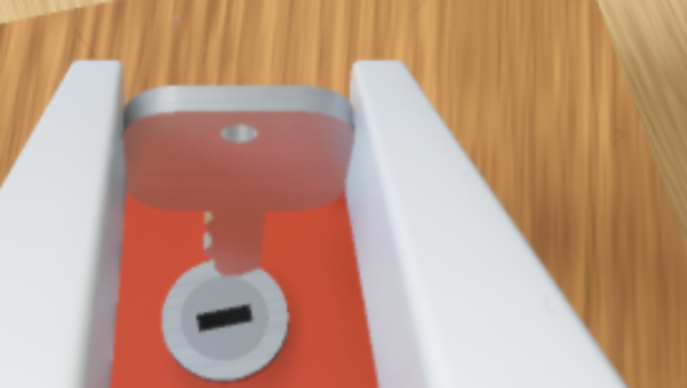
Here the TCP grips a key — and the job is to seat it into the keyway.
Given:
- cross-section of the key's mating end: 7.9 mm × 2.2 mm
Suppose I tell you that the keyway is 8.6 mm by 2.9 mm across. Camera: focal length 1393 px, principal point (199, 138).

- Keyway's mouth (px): (224, 318)
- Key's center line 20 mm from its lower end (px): (234, 208)
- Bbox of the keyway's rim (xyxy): [196, 303, 253, 332]
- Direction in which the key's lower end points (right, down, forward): [0.00, 0.46, 0.89]
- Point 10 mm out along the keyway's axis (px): (219, 296)
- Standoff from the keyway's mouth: 2.6 cm
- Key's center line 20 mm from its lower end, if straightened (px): (218, 212)
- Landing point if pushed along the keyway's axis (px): (244, 328)
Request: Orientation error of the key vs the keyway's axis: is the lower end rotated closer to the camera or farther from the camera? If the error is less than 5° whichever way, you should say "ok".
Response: ok
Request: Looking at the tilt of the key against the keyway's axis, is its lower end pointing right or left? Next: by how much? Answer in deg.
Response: 5.8° left
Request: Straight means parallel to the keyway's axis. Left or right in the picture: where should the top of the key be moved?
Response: Left
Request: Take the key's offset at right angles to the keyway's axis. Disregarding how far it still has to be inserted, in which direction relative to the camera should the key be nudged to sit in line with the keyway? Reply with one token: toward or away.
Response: away
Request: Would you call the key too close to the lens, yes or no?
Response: Yes
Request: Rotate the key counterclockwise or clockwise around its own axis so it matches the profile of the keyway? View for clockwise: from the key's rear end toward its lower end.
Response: Counterclockwise
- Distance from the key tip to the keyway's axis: 0.4 cm
